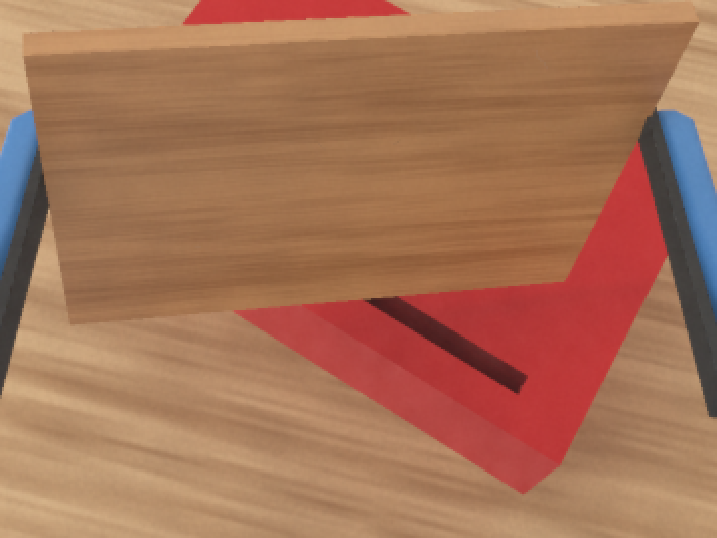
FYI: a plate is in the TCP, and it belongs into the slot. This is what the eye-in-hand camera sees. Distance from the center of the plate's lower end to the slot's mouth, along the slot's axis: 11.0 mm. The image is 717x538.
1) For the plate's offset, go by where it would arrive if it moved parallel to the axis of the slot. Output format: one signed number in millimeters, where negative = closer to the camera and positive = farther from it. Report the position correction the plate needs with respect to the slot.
7.9
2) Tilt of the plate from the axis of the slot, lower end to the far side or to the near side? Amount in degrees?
12° to the near side
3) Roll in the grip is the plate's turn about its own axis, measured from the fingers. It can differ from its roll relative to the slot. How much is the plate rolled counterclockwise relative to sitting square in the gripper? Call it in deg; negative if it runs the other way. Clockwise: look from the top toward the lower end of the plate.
8
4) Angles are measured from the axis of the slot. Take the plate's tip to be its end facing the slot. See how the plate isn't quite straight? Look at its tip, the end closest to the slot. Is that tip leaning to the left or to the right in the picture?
Left
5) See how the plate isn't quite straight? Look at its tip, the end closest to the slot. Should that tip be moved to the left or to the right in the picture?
Right
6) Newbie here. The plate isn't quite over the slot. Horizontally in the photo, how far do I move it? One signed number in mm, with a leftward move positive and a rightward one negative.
+0.9 mm
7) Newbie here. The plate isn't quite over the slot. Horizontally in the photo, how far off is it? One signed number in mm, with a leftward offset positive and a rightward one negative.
-0.9 mm
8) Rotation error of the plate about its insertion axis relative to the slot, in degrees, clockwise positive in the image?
-39
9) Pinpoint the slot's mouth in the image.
(319, 261)
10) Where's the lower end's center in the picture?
(324, 293)
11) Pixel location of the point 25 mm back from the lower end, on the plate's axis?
(342, 199)
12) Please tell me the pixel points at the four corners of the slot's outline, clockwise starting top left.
(136, 138), (528, 375), (517, 394), (124, 154)
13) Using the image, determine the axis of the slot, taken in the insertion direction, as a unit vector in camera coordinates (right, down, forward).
[-0.03, 0.44, 0.90]
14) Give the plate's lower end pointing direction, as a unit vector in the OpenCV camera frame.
[-0.11, 0.61, 0.78]
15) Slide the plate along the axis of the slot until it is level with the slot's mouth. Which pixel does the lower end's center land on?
(324, 314)
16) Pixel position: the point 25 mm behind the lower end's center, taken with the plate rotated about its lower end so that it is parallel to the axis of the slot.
(326, 237)
